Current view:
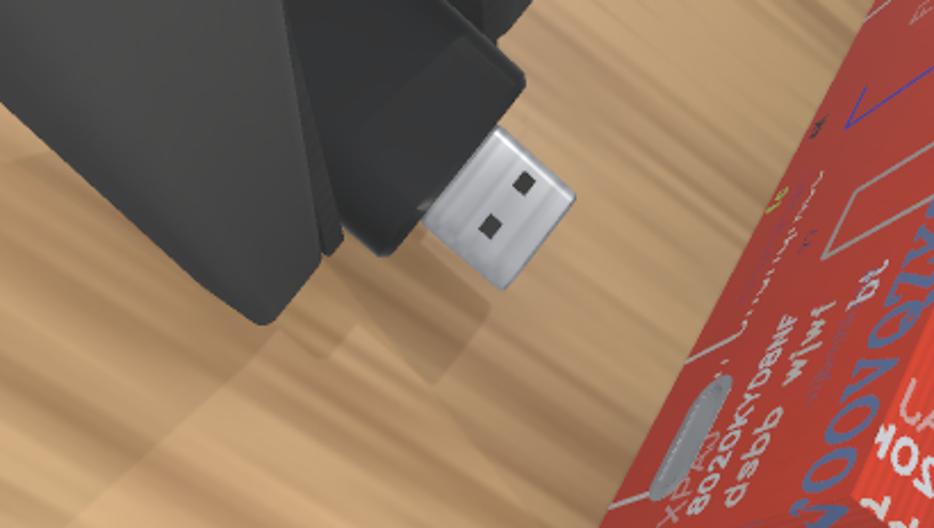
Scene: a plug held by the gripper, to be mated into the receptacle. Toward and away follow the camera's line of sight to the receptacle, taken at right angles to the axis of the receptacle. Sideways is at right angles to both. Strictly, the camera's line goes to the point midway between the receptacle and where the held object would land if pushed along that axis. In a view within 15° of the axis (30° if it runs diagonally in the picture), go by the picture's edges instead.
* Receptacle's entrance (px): (690, 437)
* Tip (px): (540, 244)
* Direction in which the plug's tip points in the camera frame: [0.76, 0.61, 0.22]
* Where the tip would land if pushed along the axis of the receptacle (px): (717, 382)
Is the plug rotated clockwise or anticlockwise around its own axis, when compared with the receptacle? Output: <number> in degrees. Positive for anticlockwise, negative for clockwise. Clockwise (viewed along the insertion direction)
-12
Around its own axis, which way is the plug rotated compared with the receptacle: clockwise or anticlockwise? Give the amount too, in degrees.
12° clockwise
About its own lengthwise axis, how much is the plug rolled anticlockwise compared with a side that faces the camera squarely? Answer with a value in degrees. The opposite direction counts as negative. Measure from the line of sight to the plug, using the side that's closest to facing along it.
+22
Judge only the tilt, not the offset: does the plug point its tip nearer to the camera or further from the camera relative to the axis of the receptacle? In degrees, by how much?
2° nearer
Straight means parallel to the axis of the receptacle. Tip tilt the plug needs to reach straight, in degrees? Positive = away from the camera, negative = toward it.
+2°
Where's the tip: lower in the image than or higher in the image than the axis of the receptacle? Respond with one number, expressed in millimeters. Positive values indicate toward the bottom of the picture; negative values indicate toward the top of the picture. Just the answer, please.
-3.9
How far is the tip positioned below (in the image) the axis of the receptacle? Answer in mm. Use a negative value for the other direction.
-3.9
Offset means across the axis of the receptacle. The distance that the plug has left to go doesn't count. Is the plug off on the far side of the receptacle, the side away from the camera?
Yes
